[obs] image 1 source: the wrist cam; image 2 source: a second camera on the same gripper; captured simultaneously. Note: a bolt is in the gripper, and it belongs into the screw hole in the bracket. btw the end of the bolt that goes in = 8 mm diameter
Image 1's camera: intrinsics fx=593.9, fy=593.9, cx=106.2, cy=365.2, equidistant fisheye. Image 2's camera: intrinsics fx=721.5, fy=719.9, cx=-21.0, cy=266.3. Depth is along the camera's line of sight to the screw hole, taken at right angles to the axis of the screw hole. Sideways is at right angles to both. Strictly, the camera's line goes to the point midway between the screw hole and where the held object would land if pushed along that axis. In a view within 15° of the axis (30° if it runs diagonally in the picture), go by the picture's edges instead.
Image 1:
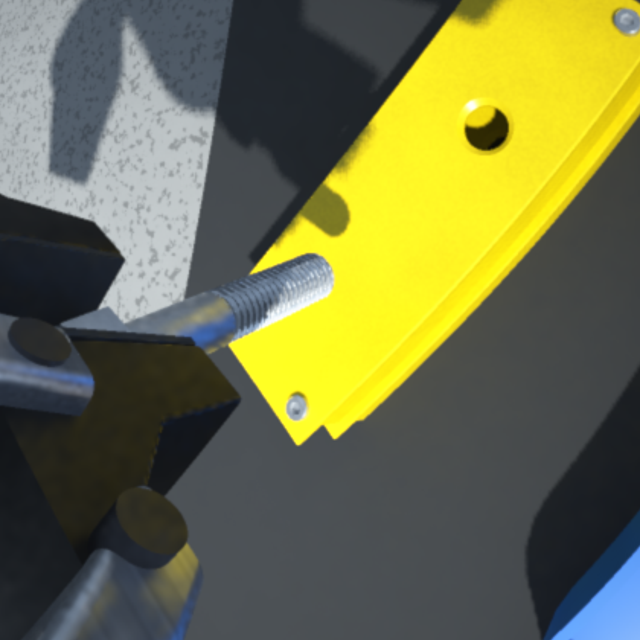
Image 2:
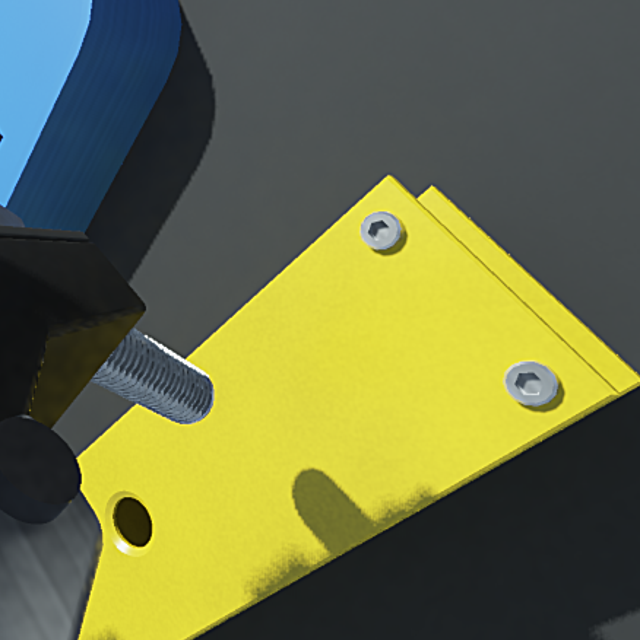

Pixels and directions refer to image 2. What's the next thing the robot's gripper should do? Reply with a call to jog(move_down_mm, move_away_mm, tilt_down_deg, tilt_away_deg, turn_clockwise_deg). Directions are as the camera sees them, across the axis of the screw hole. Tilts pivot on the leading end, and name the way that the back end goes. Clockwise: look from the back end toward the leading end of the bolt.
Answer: jog(15.9, 36.1, 17, 14, 0)
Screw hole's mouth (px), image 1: (484, 126)
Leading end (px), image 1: (315, 275)
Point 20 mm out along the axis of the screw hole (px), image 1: (451, 81)
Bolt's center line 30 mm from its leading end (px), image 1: (190, 329)
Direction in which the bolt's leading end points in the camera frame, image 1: [0.78, -0.34, 0.53]
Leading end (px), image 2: (188, 397)
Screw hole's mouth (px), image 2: (129, 523)
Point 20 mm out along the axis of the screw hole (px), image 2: (52, 548)
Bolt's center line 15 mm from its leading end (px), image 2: (132, 365)
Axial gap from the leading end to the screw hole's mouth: 22 mm
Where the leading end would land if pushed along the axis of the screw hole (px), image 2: (269, 383)
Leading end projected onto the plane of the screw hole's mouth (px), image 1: (369, 291)
